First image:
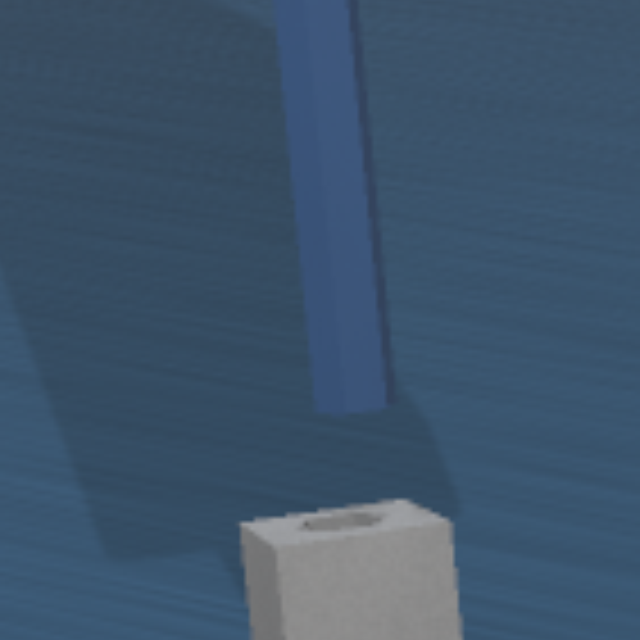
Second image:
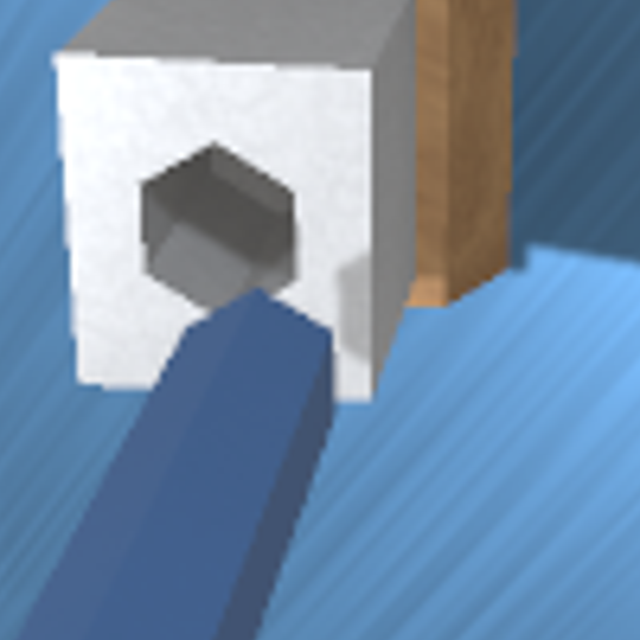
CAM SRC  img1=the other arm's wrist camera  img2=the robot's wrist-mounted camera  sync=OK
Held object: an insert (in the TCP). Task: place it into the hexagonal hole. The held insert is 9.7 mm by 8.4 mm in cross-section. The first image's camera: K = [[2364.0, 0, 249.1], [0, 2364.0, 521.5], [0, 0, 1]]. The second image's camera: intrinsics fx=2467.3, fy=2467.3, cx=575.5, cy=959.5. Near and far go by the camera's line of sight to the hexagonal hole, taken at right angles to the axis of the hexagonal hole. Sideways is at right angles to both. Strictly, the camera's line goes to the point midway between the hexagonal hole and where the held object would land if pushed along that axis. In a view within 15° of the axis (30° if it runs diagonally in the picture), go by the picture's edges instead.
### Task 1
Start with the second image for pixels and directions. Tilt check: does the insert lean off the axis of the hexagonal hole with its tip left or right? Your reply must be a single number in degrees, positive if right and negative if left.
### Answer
-0.6
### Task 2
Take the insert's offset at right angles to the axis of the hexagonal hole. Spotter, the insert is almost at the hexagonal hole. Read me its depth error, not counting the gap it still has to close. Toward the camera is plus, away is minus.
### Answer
-1.5 mm
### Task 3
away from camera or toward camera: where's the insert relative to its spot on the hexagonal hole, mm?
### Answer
away from camera, 1.5 mm
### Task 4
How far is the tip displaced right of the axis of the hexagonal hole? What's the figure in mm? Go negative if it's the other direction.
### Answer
5.9
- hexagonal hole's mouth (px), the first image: (342, 522)
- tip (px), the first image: (356, 408)
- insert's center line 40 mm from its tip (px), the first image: (321, 54)
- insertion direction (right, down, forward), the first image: [0.11, 0.98, 0.17]
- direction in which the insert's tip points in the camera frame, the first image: [0.11, 0.98, 0.16]
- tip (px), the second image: (262, 370)
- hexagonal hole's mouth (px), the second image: (218, 233)
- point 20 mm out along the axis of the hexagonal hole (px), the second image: (153, 340)
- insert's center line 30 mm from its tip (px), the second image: (165, 586)
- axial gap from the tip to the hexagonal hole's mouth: 12.0 mm
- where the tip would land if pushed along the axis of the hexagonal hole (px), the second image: (293, 304)
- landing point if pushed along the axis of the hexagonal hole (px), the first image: (367, 511)
